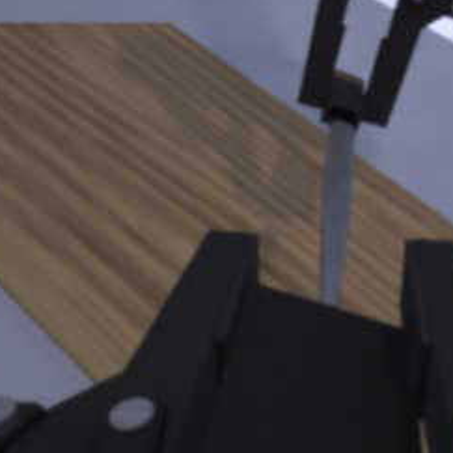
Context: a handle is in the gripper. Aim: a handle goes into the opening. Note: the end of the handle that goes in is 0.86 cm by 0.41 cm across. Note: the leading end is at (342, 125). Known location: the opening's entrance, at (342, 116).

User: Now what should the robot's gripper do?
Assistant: It's lined up and straight, so push it straight in.

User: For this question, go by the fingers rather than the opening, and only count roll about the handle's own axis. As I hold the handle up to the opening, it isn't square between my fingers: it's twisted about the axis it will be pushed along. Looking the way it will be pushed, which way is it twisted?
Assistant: Clockwise

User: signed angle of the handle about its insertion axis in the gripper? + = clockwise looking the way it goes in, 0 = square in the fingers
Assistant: +18.3°
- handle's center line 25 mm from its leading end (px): (340, 149)
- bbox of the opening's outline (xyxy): [327, 106, 356, 127]
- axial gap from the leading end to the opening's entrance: 7 mm
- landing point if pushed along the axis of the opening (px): (342, 118)
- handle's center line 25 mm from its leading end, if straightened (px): (340, 150)
